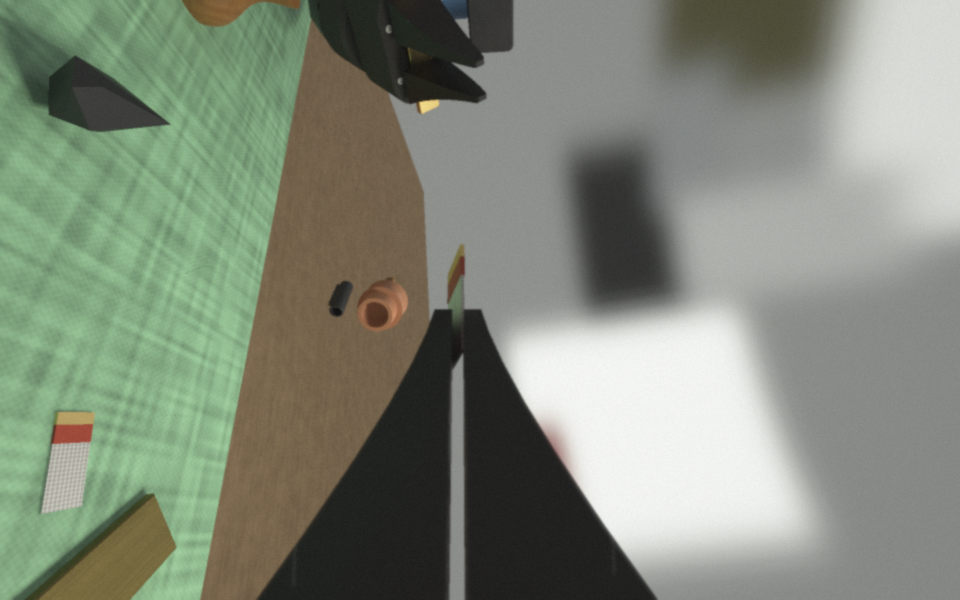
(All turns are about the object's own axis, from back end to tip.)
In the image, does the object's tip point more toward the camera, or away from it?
Away
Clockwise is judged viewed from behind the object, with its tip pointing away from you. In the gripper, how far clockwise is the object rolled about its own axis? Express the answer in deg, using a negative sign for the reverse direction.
16.2
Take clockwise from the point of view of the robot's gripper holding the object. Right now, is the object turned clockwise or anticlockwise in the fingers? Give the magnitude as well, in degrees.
16.2 deg clockwise
